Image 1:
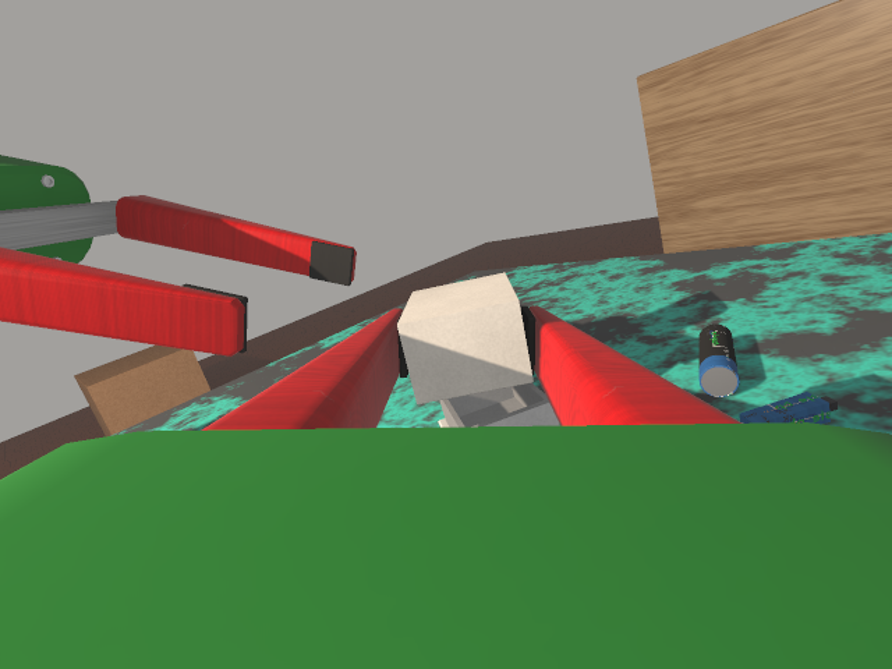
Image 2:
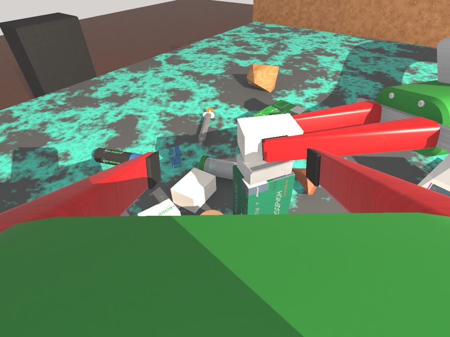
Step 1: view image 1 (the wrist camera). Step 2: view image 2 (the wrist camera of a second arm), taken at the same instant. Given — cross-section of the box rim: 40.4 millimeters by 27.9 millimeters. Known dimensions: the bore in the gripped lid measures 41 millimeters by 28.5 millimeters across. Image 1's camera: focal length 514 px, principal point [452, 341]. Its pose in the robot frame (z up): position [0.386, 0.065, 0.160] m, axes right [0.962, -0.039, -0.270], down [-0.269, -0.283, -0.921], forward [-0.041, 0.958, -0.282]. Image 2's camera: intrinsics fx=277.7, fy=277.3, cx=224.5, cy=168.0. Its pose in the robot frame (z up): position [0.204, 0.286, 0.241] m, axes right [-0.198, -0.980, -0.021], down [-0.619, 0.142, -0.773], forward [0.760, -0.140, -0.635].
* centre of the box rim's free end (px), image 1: [488, 394]
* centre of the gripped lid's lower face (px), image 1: [473, 366]
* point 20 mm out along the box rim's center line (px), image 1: [472, 336]
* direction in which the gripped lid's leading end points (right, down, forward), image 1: [0.21, 0.94, 0.28]
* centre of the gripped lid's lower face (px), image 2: [267, 149]
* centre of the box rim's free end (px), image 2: [264, 158]
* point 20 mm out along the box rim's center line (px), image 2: [266, 138]
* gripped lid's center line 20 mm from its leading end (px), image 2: [268, 128]
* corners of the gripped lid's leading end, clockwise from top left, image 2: [237, 142], [286, 137], [299, 156], [244, 163]
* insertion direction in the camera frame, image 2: [0.02, 0.77, 0.63]
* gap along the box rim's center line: 10.7 mm
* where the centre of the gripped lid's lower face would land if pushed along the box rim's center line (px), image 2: [266, 159]
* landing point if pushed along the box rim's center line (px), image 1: [481, 397]
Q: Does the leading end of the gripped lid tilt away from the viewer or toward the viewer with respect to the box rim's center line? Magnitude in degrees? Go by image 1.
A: 0 deg
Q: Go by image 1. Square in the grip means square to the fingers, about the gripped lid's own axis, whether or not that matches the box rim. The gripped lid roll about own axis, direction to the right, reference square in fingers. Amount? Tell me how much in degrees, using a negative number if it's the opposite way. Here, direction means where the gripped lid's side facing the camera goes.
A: 0
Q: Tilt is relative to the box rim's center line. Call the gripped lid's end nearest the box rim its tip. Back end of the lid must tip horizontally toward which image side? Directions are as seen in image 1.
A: Left
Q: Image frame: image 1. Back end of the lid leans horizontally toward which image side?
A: Right
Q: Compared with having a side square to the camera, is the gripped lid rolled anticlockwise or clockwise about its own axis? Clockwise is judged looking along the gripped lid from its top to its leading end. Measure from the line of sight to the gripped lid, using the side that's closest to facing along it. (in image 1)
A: clockwise
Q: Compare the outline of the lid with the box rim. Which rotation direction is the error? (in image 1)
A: Clockwise
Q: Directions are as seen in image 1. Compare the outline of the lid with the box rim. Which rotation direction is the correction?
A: Counterclockwise
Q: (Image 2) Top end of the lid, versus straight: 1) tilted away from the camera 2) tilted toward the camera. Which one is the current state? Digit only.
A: 1
